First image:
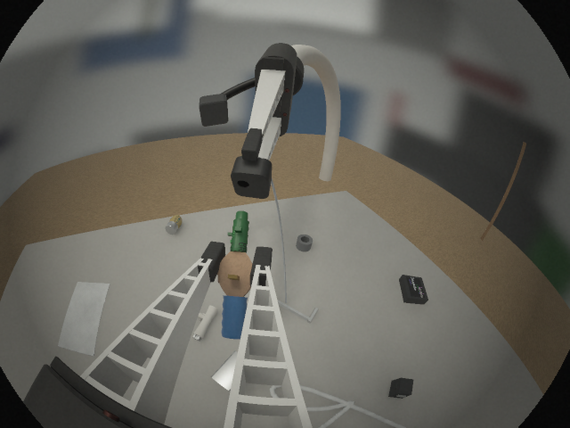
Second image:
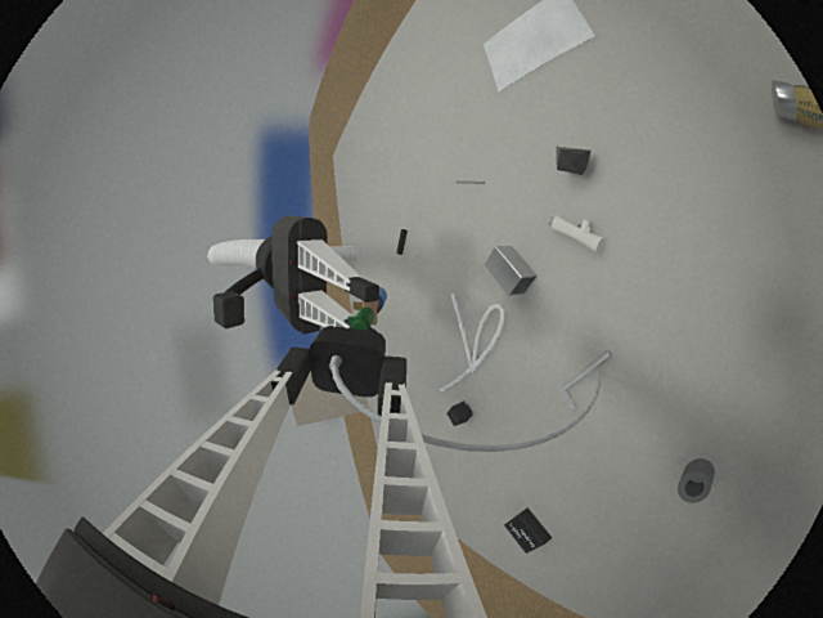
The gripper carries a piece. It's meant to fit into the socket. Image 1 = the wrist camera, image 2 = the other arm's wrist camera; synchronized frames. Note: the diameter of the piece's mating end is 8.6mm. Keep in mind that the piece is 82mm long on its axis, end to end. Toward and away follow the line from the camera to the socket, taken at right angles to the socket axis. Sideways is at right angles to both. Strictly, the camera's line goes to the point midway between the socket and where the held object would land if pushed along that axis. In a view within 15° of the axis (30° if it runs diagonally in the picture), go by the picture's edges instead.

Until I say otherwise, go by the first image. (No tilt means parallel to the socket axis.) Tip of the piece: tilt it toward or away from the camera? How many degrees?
Toward, 1.8°
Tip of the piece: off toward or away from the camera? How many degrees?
Away, 1.8°
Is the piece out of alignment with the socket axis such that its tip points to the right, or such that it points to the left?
left
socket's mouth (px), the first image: [243, 184]
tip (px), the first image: [242, 213]
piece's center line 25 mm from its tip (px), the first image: [238, 248]
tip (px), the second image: [358, 329]
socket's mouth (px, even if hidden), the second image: [345, 342]
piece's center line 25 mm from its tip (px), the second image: [366, 316]
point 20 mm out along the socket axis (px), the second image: [354, 324]
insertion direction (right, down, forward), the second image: [-0.06, 0.38, -0.92]
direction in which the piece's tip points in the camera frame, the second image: [-0.04, 0.29, -0.96]
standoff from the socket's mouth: 22.5 mm
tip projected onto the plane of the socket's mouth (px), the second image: [349, 350]
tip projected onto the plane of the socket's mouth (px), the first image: [248, 186]
